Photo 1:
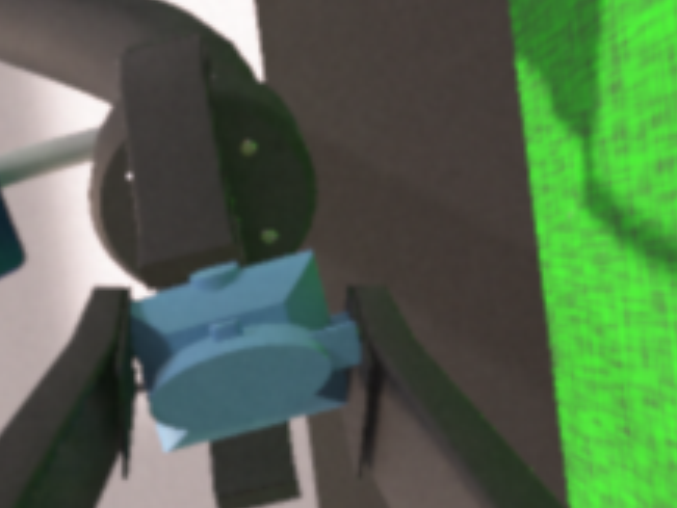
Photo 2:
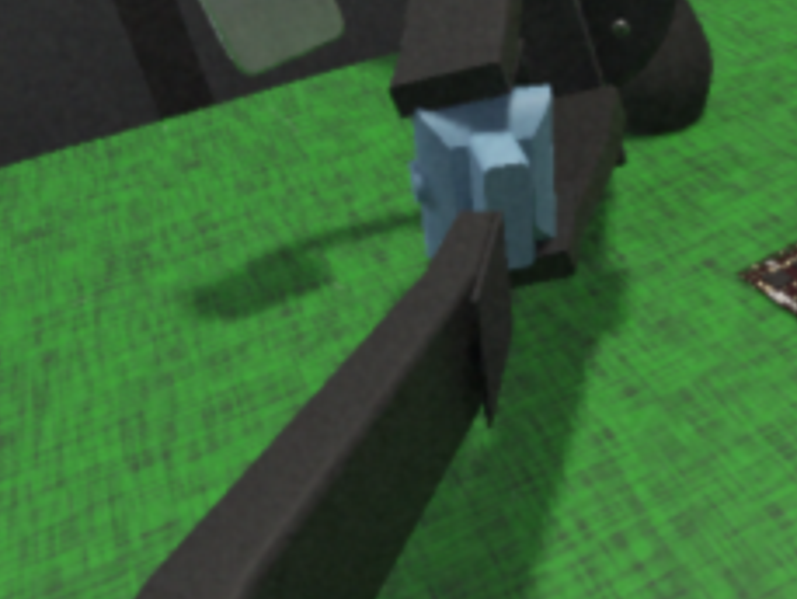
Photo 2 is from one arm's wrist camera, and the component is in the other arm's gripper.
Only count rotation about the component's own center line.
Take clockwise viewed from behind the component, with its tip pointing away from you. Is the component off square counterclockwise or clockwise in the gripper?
Counterclockwise
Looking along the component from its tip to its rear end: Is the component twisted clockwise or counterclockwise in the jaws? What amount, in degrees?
Clockwise, 16°
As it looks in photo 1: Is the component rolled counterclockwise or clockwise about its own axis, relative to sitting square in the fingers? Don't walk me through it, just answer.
Counterclockwise
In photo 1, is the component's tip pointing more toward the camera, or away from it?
Away
